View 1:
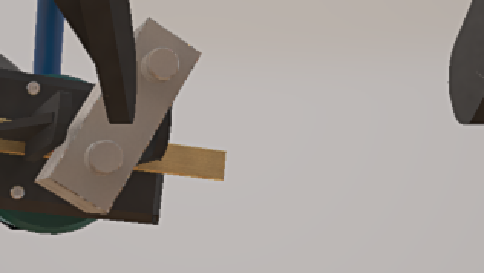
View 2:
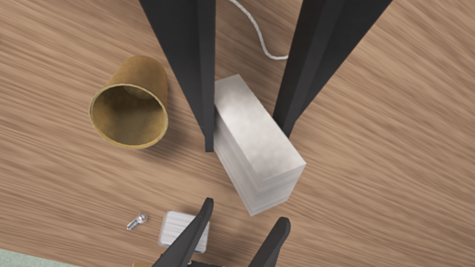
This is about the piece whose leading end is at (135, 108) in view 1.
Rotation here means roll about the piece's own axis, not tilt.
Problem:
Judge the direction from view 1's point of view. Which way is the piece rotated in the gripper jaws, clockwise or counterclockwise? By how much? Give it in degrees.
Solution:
clockwise, 24°
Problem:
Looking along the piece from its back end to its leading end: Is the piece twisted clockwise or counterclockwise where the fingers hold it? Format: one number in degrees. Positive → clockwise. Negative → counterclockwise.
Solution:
-24
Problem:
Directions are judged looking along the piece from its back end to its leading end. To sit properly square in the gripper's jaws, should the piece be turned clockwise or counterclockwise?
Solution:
clockwise
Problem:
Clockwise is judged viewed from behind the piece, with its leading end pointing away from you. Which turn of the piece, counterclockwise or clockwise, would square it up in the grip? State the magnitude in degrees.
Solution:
clockwise, 24°
